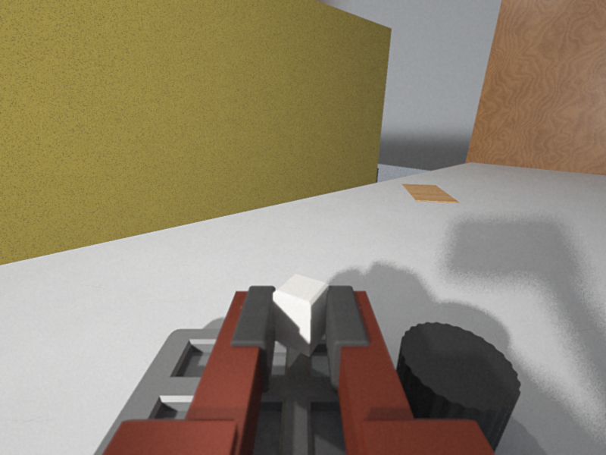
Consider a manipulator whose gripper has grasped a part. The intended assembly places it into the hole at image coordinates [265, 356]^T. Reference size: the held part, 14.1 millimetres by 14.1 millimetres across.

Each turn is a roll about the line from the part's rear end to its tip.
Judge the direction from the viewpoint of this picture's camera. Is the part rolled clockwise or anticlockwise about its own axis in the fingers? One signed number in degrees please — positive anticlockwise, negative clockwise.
-30
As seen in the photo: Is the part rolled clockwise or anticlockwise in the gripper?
Clockwise
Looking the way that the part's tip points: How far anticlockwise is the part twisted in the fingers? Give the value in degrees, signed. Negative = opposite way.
-30
